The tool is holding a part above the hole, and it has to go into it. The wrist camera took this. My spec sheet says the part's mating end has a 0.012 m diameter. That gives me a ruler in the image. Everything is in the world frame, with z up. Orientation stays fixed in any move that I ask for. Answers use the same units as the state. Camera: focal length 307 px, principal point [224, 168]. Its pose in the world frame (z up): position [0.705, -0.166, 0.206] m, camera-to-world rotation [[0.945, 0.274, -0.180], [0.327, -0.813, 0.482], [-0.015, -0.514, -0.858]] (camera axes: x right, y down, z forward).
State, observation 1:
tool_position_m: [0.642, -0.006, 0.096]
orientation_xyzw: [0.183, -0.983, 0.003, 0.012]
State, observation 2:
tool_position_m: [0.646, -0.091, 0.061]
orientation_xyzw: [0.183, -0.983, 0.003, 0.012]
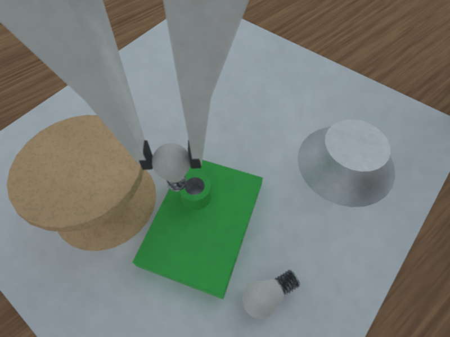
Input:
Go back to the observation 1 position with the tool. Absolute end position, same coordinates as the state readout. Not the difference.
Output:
[0.642, -0.006, 0.096]
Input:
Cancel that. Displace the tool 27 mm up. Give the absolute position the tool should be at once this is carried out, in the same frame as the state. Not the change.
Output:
[0.646, -0.091, 0.088]
